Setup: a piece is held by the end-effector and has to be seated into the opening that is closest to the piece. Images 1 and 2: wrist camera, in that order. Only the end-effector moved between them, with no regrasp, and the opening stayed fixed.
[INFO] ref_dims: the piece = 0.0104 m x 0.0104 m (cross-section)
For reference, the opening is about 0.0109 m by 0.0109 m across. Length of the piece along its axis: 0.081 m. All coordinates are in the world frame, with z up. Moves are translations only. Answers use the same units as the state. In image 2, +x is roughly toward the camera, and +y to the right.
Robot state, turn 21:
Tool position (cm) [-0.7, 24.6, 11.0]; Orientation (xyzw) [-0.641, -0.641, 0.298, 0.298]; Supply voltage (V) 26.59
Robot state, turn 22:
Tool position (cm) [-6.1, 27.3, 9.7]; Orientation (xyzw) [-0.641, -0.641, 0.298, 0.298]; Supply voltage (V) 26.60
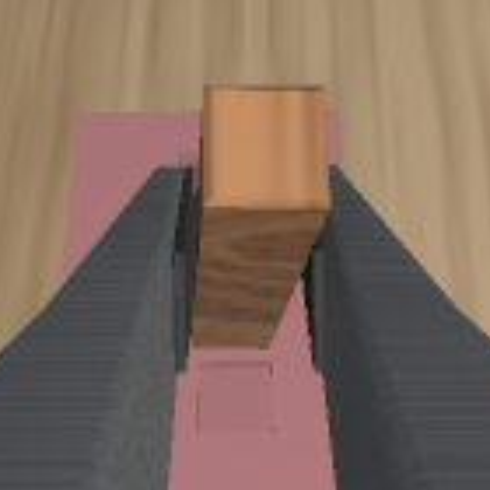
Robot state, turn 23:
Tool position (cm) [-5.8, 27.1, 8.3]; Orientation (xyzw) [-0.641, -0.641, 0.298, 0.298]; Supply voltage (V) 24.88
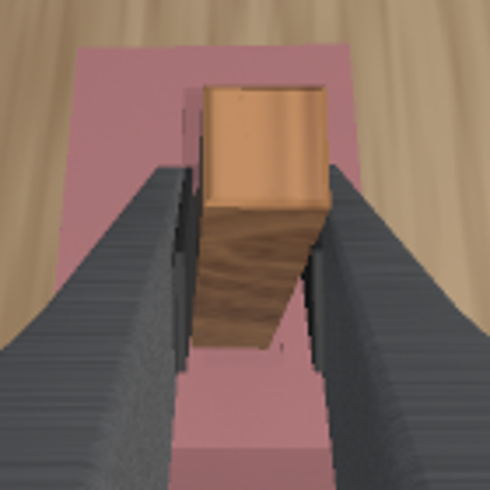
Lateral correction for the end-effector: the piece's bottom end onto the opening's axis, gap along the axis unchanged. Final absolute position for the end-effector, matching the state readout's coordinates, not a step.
[-5.9, 27.3, 8.3]
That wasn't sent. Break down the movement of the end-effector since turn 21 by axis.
[-5.1, 2.5, -2.7]
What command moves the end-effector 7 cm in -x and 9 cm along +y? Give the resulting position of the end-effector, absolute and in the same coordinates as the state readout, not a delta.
[-12.8, 36.1, 8.3]
